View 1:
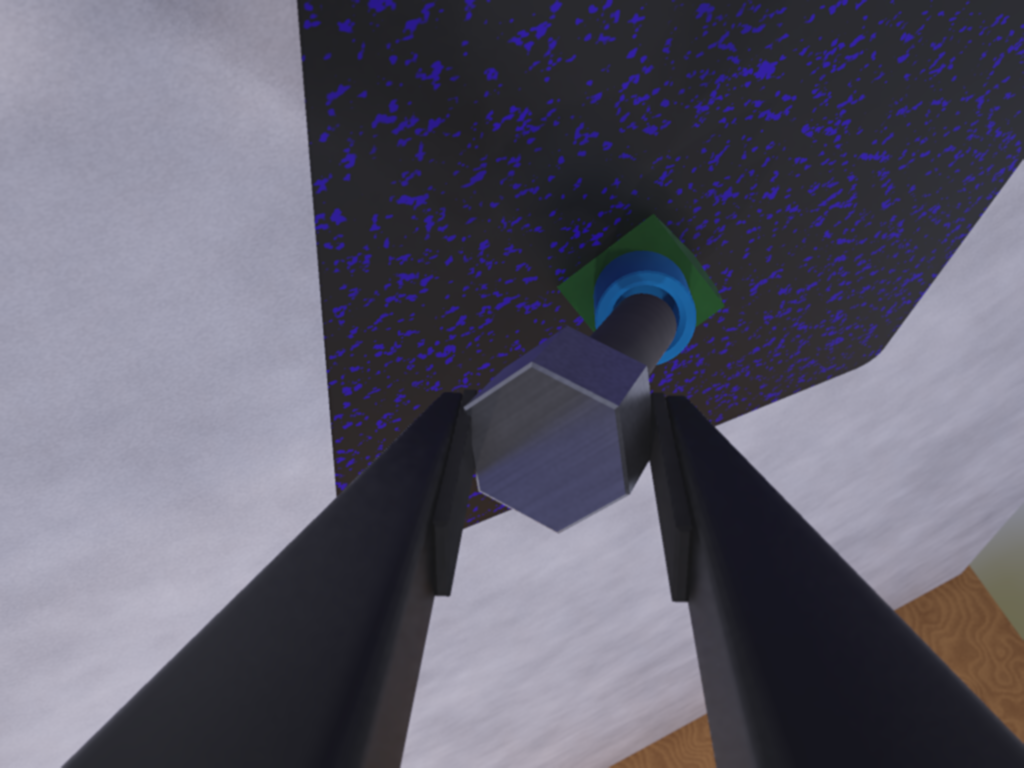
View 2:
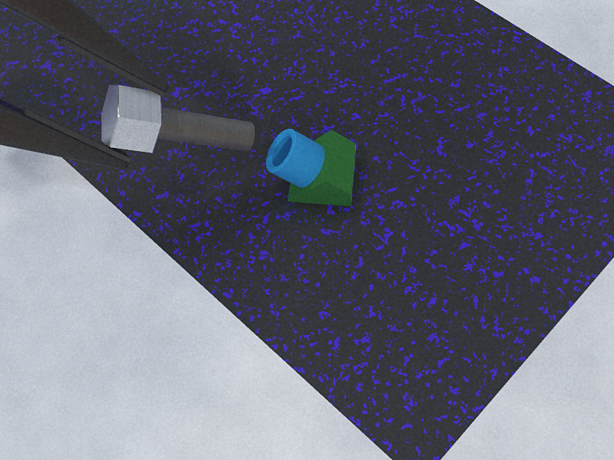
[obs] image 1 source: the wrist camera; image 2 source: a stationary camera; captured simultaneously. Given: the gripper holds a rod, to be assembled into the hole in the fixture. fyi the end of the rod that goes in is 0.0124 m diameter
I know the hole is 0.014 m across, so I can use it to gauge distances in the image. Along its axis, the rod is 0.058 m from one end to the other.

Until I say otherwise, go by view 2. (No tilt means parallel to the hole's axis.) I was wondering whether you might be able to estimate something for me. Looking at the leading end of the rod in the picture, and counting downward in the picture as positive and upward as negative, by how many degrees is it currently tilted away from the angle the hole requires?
-18°

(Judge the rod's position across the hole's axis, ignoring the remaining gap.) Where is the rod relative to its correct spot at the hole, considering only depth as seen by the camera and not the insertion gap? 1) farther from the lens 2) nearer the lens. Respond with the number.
1

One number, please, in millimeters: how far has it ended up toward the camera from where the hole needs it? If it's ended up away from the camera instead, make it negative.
-4 mm
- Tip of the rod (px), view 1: [644, 324]
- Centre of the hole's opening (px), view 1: [645, 319]
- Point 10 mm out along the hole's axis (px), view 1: [649, 335]
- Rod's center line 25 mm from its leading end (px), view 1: [608, 370]
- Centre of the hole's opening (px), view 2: [280, 150]
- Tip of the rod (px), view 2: [248, 136]
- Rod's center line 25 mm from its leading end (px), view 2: [191, 128]
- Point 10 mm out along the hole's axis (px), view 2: [261, 140]
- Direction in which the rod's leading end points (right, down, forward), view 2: [0.87, 0.08, 0.48]
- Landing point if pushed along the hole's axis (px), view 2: [275, 150]
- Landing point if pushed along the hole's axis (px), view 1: [639, 302]

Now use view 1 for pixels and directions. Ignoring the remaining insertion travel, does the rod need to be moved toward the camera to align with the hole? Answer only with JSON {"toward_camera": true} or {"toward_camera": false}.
{"toward_camera": false}
